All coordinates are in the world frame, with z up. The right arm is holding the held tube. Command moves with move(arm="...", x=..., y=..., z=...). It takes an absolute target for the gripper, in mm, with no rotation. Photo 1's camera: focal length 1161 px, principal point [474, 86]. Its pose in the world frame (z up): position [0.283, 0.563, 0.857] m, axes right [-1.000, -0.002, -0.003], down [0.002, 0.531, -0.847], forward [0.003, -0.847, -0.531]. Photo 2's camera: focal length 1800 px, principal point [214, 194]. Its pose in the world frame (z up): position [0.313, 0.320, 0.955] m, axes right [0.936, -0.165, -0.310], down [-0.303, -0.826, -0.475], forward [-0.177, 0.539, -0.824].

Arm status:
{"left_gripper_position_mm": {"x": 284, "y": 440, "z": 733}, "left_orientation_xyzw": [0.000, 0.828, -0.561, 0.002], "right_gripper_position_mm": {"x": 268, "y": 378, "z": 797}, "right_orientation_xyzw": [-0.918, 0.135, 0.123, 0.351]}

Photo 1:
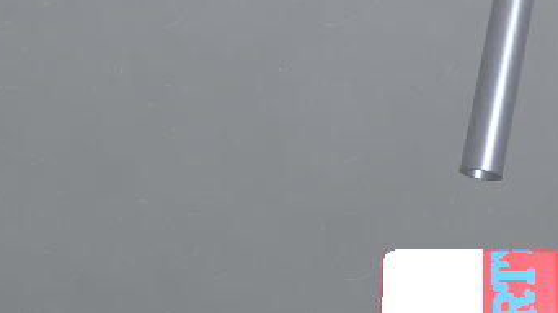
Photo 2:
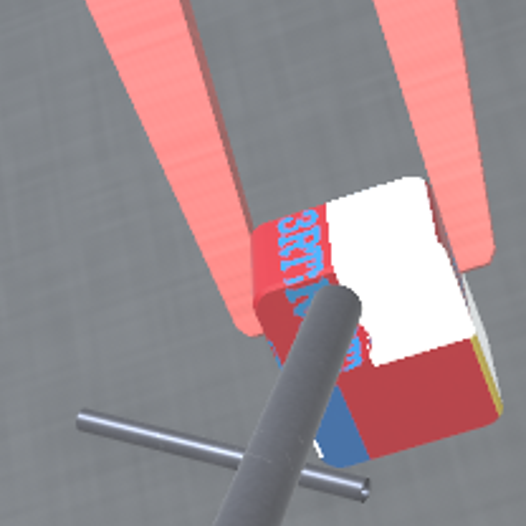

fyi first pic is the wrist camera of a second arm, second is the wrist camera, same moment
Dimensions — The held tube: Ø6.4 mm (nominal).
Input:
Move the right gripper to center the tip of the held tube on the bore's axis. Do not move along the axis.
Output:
move(arm="right", x=265, y=372, z=785)
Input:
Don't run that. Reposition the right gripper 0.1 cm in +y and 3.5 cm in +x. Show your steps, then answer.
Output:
Now at {"x": 268, "y": 378, "z": 797}
Move by {"x": 35, "y": 1, "z": 0}
x: 268 + 35 = 303
y: 378 + 1 = 379
z: 797 + 0 = 797
So: move(arm="right", x=303, y=379, z=797)
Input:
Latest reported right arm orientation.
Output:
[-0.918, 0.135, 0.123, 0.351]
